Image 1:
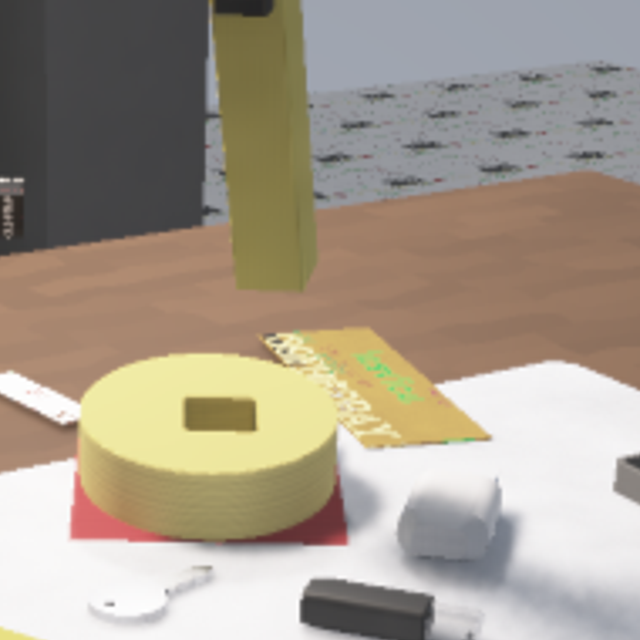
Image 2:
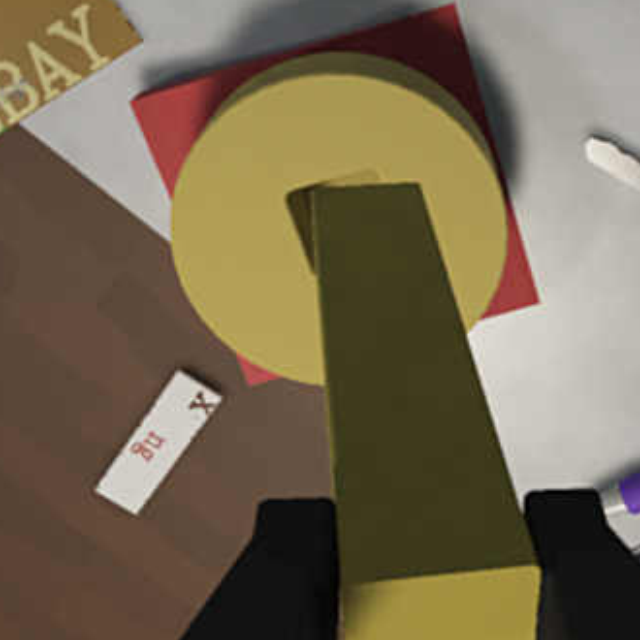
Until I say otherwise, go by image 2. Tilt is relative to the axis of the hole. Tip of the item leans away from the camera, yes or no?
No
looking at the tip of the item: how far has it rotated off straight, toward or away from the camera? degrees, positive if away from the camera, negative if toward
-4.5°
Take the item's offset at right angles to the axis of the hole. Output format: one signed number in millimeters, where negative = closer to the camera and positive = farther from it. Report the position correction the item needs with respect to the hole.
20
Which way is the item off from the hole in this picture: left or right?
right
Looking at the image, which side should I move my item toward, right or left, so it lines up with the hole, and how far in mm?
Left, 6 mm
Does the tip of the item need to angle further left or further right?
Further right
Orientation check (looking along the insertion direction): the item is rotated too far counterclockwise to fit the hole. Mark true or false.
False
